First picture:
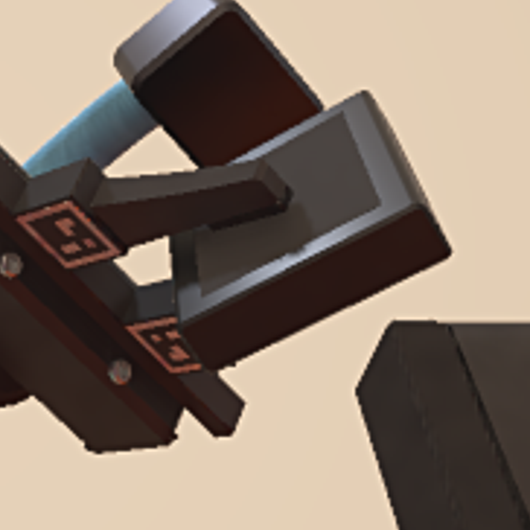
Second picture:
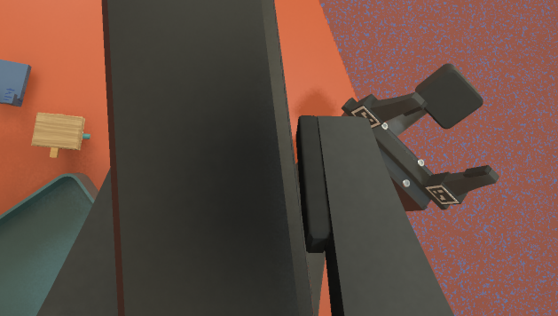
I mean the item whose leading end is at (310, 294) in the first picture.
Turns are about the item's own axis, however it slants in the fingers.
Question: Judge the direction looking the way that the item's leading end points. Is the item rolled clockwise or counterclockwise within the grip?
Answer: counterclockwise
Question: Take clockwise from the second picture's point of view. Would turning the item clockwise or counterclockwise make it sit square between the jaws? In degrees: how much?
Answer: 7° clockwise
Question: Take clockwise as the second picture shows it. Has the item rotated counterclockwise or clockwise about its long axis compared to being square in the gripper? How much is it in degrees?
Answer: 7° counterclockwise
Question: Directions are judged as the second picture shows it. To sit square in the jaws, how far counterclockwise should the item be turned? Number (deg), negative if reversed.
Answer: -7
